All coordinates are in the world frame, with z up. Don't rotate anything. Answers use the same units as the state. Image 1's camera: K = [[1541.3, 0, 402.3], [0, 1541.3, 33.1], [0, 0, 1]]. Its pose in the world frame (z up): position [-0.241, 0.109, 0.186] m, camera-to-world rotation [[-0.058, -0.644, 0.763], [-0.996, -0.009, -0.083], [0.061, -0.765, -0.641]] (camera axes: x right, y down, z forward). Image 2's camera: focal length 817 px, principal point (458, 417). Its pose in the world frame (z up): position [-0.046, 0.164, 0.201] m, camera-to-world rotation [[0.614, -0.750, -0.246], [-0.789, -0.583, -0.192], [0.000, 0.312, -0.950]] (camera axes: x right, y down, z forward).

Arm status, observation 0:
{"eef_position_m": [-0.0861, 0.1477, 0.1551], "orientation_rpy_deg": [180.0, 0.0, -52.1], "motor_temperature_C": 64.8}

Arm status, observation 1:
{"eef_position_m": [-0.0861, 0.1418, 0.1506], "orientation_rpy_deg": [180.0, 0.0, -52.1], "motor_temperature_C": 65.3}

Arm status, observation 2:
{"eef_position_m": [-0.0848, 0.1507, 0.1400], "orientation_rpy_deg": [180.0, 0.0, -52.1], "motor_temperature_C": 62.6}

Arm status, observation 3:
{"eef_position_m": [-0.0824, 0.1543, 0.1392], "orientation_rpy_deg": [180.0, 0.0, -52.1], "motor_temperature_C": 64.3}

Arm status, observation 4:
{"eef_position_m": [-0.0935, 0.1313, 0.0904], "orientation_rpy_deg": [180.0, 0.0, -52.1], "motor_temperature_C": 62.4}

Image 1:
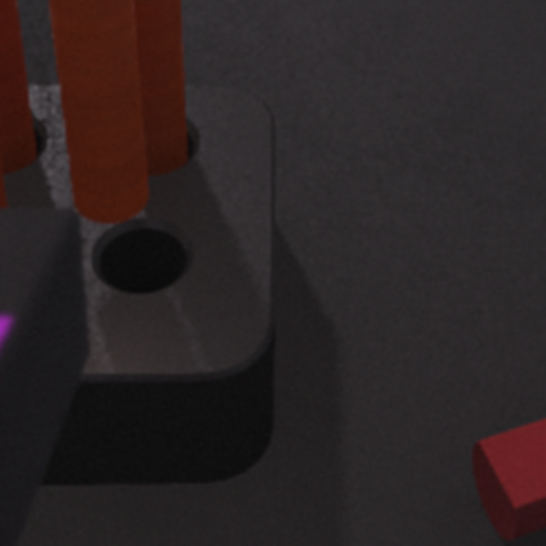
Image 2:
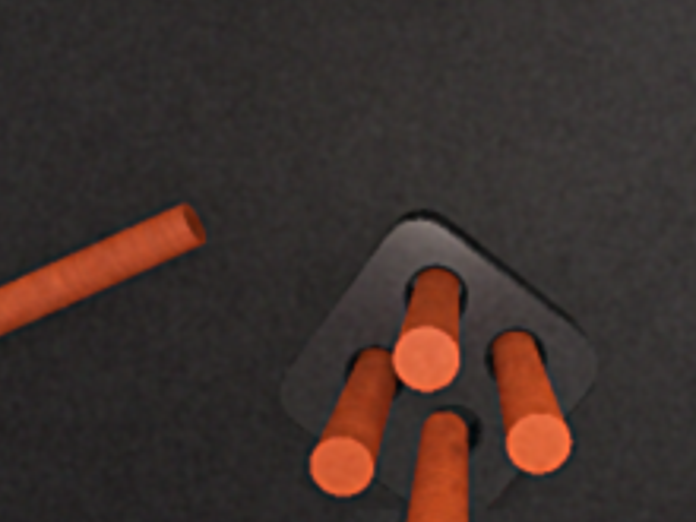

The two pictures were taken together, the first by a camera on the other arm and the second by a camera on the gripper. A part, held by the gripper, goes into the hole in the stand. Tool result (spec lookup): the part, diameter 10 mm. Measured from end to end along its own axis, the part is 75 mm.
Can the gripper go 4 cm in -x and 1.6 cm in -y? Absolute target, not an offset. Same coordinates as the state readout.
[-0.1335, 0.1153, 0.0904]

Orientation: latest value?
[180.0, 0.0, -52.1]

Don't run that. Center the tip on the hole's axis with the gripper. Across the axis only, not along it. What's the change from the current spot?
[-0.0015, -0.0038, 0.0000]
